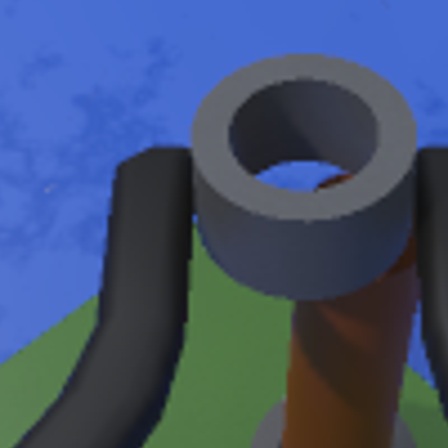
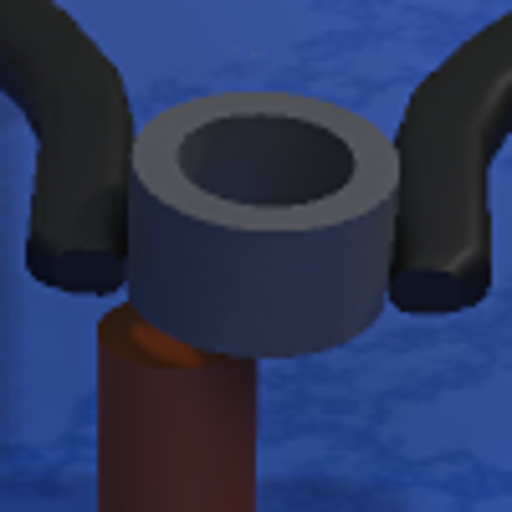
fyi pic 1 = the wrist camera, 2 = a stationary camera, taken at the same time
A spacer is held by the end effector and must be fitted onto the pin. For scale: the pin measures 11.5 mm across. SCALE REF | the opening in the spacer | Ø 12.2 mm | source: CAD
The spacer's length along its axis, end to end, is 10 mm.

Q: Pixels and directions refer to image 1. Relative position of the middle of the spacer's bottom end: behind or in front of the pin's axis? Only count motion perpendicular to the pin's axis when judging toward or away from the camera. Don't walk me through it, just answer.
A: In front
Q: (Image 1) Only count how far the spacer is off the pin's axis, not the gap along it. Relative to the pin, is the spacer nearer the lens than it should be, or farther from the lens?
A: Nearer
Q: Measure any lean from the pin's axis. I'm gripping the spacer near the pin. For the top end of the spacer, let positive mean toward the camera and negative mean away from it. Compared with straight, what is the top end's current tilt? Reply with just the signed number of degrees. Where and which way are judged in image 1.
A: -5
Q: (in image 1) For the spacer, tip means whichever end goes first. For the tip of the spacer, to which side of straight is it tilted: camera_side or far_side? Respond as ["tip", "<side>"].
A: ["tip", "camera_side"]
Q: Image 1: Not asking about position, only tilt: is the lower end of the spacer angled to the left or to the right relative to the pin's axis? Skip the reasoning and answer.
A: Right
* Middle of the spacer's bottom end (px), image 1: [304, 214]
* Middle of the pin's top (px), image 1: [365, 223]
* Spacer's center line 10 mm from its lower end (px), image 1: [303, 134]
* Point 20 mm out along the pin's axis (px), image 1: [384, 76]
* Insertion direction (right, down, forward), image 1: [-0.05, 0.67, 0.74]
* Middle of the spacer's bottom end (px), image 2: [255, 288]
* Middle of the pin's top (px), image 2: [177, 330]
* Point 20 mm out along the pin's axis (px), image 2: [180, 62]
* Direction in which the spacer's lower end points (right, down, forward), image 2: [-0.02, 0.73, 0.68]
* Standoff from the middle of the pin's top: 2.7 mm
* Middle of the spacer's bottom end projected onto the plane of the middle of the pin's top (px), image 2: [255, 323]
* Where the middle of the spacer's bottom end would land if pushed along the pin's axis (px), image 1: [303, 232]
